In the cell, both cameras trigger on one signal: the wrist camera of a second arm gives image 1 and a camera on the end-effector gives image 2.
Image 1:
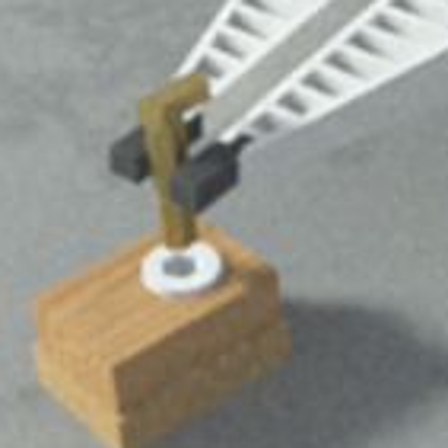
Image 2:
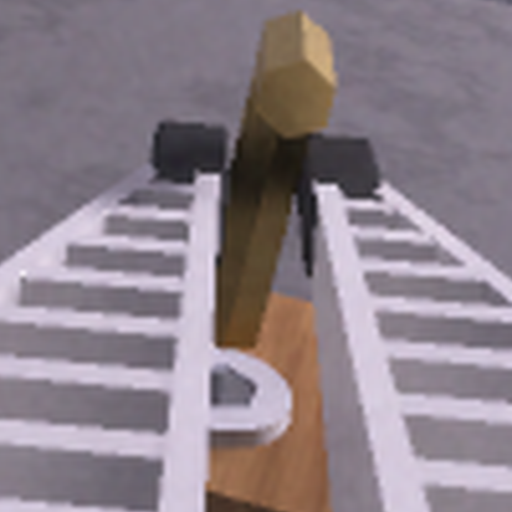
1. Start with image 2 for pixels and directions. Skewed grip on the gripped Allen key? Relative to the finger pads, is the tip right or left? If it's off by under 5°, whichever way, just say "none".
Left

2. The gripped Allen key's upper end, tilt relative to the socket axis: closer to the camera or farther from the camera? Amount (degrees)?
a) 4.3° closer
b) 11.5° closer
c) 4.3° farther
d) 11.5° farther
a

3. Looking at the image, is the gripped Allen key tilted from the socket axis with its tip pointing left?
Yes

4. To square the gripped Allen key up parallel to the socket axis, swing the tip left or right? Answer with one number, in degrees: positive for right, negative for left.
6.1

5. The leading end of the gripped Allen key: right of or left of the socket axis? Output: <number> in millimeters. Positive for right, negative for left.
0
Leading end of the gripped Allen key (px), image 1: [179, 243]
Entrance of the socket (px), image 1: [181, 265]
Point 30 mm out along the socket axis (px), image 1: [171, 165]
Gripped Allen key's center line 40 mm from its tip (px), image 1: [161, 93]
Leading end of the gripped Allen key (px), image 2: [223, 331]
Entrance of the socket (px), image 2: [216, 385]
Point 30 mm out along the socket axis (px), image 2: [249, 152]
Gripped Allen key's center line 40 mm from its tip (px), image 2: [299, 35]
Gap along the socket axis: 7 mm
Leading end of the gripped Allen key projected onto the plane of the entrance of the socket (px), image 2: [215, 385]
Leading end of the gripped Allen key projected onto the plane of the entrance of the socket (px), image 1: [181, 265]
